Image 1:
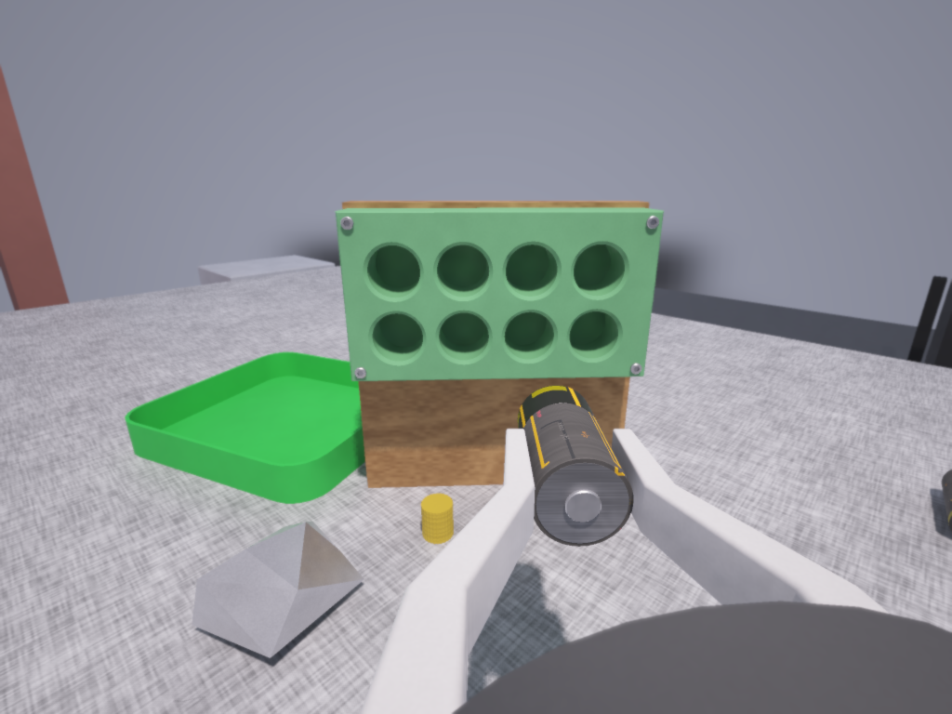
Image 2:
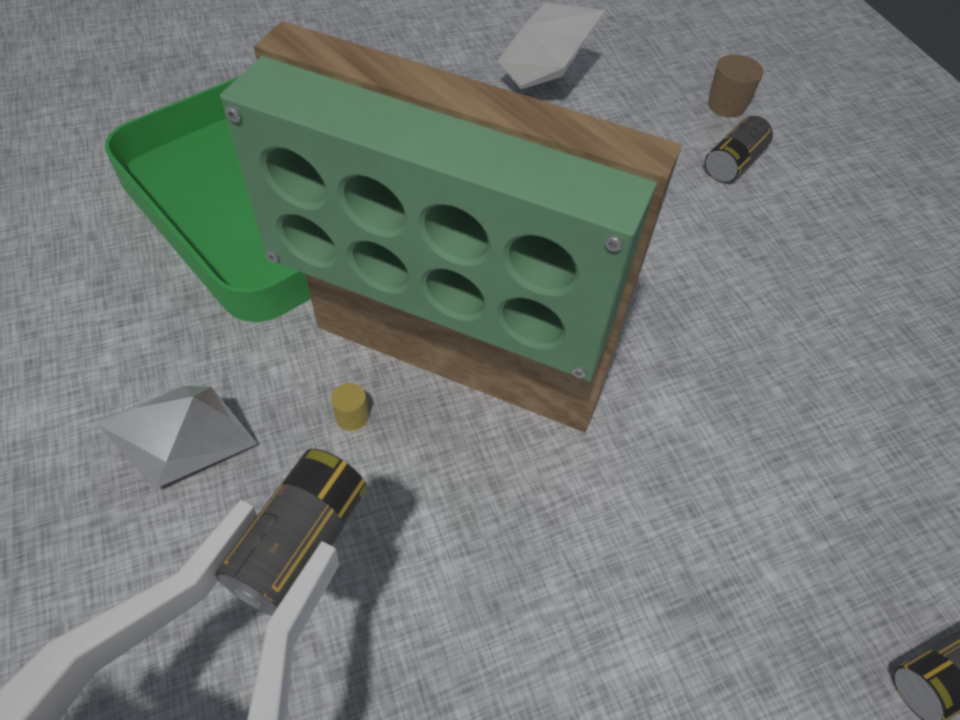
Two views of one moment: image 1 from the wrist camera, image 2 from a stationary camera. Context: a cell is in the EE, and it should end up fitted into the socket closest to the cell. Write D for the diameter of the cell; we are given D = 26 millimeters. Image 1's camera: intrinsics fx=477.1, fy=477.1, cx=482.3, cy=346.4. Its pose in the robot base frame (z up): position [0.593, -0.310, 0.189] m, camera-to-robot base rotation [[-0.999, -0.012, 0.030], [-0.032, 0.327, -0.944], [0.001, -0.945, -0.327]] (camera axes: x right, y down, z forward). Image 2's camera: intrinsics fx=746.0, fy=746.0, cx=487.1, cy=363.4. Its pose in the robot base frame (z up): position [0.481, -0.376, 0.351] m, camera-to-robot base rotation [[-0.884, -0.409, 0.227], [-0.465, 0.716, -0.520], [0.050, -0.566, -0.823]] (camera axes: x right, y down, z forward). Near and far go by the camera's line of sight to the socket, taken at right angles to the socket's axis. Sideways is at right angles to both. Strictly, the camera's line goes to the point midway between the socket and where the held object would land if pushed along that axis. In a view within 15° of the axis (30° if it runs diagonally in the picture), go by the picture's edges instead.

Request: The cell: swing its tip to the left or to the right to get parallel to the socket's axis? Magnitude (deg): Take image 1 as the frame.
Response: left, 1°
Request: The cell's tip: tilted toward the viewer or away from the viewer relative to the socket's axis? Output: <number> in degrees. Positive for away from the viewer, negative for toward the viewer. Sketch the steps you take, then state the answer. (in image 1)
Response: If it were straight, the cell would be seen about 30° from end-on
It's seen about 26° from end-on
Its rear end leans 30 - 26 = 4° toward the viewer, so its tip points away from the viewer
Final answer: +4
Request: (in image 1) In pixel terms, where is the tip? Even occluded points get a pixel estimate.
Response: [554, 419]
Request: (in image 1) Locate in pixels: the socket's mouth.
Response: [529, 337]
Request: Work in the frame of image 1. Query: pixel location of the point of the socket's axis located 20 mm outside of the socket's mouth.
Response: [535, 349]
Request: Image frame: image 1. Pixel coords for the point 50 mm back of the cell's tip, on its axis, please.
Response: [582, 504]
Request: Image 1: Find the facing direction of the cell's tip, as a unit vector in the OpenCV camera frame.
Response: [0.00, -0.28, 0.96]
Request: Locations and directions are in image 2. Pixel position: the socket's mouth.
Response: [453, 295]
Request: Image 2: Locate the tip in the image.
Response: [336, 471]
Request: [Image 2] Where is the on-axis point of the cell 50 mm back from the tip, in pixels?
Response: [249, 596]
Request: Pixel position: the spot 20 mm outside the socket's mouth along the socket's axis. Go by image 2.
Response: [431, 330]
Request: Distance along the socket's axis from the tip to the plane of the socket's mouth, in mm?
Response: 89.8 mm
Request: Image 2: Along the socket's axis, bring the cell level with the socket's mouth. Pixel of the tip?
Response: [444, 294]
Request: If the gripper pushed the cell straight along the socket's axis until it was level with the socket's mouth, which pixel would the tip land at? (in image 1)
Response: [522, 339]
